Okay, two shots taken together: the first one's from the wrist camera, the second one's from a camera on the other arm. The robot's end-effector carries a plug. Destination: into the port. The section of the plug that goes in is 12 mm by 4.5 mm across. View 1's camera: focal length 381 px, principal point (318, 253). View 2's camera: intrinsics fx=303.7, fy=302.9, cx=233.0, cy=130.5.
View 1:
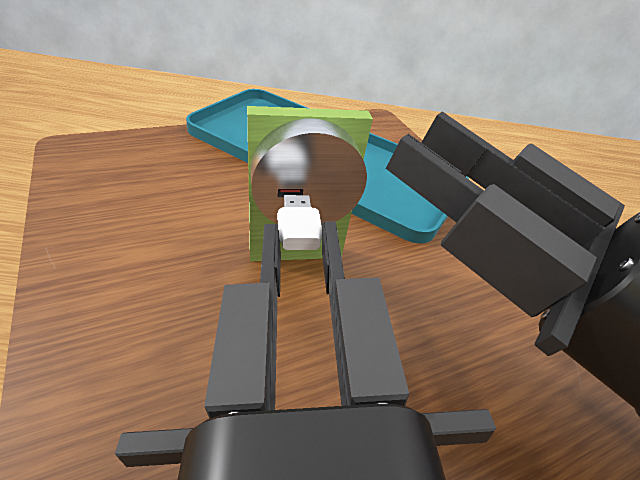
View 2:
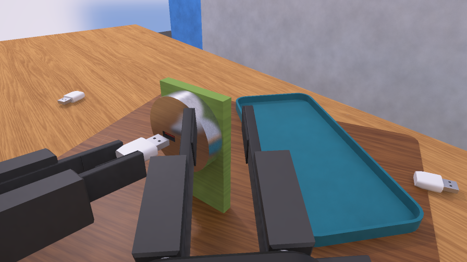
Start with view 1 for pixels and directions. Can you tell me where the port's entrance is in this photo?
(290, 193)

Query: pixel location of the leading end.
(296, 198)

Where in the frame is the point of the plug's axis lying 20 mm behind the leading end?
(299, 225)

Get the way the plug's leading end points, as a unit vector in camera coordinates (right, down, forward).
[-0.11, -0.70, 0.71]

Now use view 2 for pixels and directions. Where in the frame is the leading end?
(163, 139)

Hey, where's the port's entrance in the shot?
(168, 136)

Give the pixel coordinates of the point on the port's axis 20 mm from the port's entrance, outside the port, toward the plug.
(146, 148)

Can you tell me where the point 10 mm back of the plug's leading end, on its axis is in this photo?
(152, 144)

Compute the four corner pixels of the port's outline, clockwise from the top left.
(162, 130), (174, 136), (175, 142), (163, 136)

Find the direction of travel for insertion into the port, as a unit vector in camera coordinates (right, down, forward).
[0.60, -0.40, 0.69]

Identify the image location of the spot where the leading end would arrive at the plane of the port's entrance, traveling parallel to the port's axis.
(170, 135)

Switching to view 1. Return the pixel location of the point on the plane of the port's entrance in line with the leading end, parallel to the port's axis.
(294, 191)

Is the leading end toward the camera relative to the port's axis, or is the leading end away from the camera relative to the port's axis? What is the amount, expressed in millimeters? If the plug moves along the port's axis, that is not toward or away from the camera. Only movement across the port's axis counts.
Toward, 1 mm

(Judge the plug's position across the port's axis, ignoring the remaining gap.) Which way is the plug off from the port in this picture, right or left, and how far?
Right, 2 mm

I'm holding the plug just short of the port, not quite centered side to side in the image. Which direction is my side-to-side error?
Rightward.

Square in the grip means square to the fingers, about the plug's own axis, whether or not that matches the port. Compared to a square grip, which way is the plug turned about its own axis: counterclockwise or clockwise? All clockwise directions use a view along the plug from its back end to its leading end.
Clockwise

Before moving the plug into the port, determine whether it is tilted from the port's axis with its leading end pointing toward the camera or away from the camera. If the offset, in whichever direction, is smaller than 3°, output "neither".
neither
